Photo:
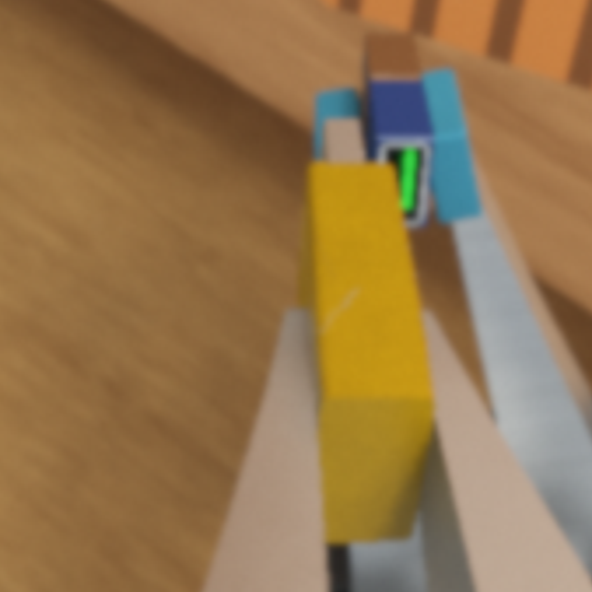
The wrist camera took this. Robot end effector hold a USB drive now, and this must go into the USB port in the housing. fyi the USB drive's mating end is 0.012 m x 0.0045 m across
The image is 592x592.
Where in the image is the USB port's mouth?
(402, 184)
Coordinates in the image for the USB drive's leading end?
(337, 156)
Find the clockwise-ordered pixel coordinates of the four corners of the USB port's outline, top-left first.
(385, 146), (424, 146), (418, 221), (380, 220)
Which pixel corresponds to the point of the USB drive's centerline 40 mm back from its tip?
(368, 467)
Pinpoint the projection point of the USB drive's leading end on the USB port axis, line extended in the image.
(404, 196)
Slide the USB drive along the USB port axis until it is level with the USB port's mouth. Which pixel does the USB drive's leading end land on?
(337, 144)
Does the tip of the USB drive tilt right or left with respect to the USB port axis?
Left
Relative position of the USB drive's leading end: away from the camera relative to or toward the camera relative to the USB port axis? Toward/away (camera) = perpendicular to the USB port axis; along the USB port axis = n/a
Toward
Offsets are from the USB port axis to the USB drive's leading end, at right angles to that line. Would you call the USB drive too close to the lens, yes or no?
Yes
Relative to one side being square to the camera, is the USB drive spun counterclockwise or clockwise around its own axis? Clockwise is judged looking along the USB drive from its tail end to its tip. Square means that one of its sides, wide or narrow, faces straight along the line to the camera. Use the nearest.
Clockwise
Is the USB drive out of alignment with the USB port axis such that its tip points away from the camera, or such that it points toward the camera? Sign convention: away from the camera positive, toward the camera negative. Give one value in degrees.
1
